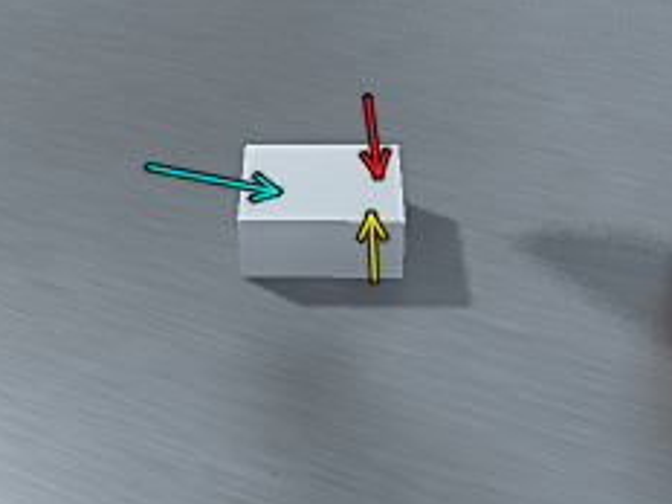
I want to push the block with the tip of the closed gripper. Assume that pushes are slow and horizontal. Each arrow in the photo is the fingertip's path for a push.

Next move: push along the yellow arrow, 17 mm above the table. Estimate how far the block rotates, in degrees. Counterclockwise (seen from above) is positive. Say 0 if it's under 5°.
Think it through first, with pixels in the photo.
The push goes from (374, 280) to (371, 214).
In the photo, it goes mostly up.
The center of mass is at (321, 208). Projected to the push's height, it's at (321, 197).
The push's line passes right of the center of mass.
Pushing up, right of the center of mass, turns it counterclockwise.
Answer: 26
